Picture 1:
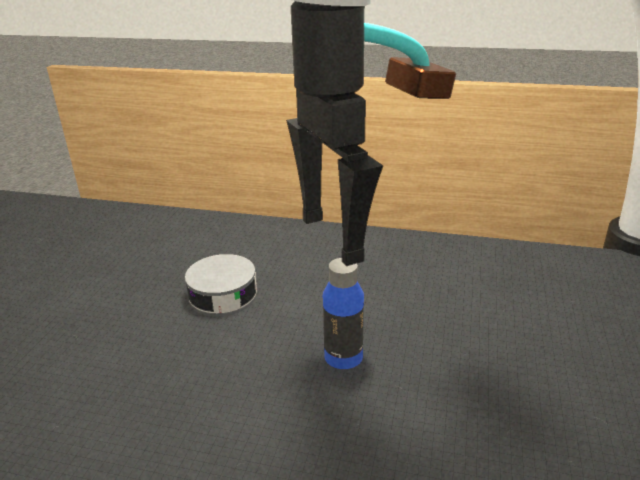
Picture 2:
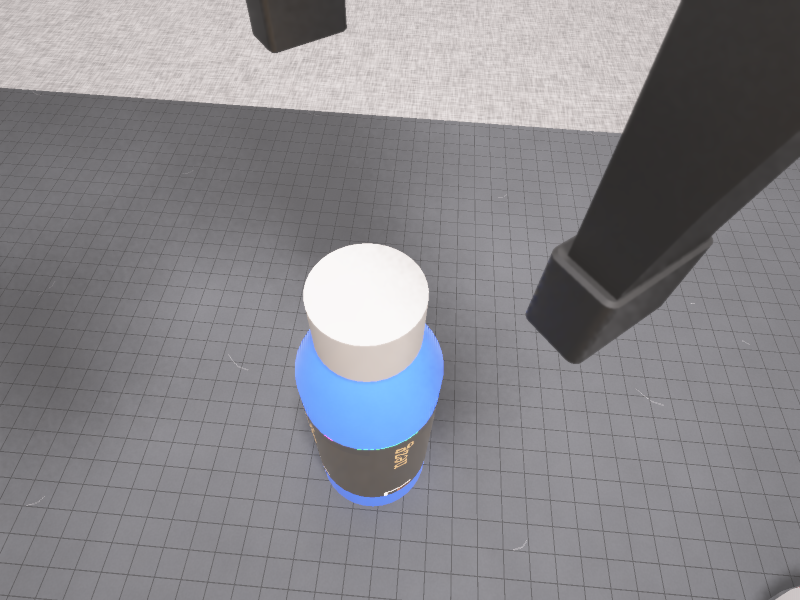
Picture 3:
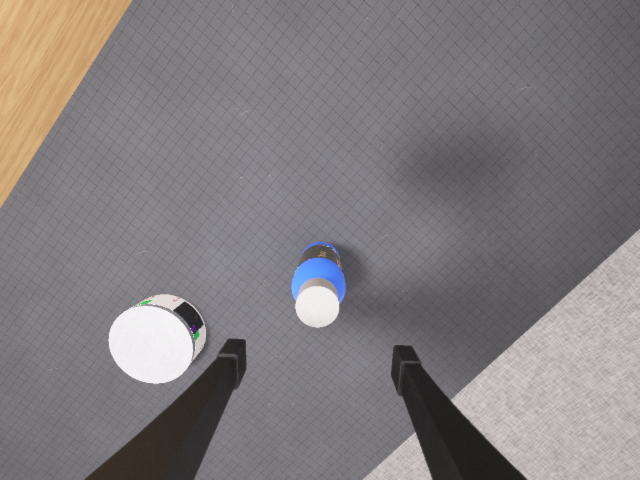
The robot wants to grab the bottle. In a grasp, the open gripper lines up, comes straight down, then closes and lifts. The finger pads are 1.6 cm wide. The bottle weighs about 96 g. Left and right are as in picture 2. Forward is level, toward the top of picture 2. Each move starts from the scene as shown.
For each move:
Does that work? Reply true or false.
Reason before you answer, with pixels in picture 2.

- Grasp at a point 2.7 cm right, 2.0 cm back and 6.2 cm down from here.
Open fingertips: (421, 291) and (619, 521)
Their height above the table: 8.8 cm
Way in: a finger hits the bottle at (395, 302).
Answer: false

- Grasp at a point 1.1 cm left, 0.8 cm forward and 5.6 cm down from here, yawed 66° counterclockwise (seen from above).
Open fingertips: (223, 304) and (493, 268)
Their height above the table: 9.4 cm
Way in: clear.
The fingers overlap it by 2.2 cm from their tips.
They meet a corner or a slope.
That's too steep for friction to hold.
Answer: false

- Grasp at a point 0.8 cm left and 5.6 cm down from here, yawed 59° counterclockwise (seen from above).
Open fingertips: (232, 318) and (513, 306)
Their height above the table: 9.4 cm
Way in: clear.
The fingers overlap it by 2.2 cm from their tips.
Width at the pads: 2.9 cm
Once gripped, the pads press on it about 25° from head-on.
Weight: about 96 g
Center of mass: (371, 404), 0.8 cm horizontally from the middle of where it's gripped
The pads can hold that.
Answer: true
